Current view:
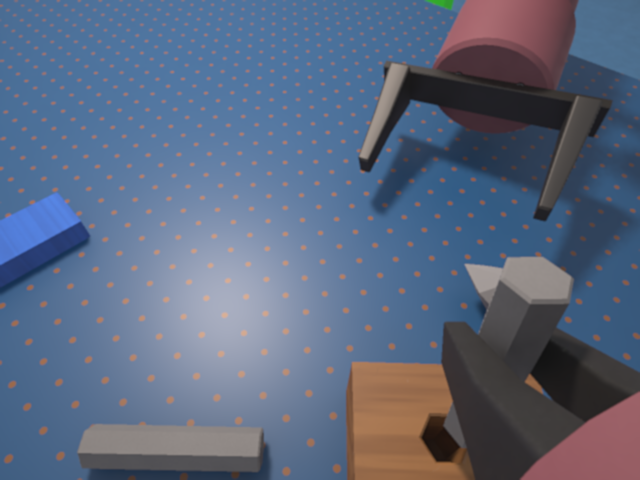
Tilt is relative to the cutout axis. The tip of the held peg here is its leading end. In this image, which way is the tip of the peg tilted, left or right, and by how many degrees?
Right, 2 degrees

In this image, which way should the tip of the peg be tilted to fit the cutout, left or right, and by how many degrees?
Left, 2 degrees

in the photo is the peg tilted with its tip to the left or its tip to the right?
right

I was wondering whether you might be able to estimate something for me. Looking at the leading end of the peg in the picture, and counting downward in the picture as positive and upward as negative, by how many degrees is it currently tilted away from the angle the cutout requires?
+11°

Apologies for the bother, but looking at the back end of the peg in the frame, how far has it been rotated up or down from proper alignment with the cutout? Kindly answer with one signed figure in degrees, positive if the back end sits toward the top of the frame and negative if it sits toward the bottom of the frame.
+11°

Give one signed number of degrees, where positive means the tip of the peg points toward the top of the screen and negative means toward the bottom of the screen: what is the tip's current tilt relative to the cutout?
-11

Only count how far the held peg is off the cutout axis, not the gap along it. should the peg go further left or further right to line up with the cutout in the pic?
further left

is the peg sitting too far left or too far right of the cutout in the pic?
too far right

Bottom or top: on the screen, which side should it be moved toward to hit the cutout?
bottom
